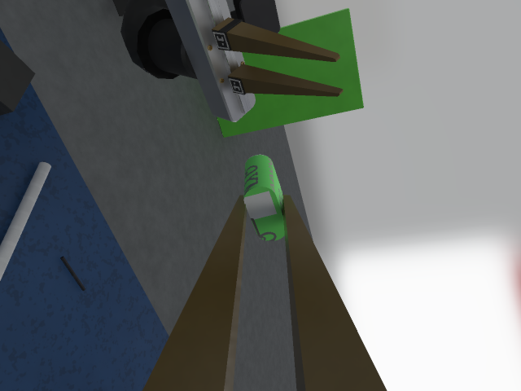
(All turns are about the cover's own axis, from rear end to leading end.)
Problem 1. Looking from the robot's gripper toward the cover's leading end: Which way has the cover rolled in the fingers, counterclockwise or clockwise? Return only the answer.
Counterclockwise
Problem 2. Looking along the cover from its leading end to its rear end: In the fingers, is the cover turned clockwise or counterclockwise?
Clockwise
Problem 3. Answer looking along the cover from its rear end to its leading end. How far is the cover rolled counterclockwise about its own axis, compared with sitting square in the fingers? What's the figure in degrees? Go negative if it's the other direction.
+17
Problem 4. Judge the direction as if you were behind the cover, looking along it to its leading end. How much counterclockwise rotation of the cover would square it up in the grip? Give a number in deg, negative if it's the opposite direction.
-17
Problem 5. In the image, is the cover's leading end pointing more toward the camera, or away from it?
Away
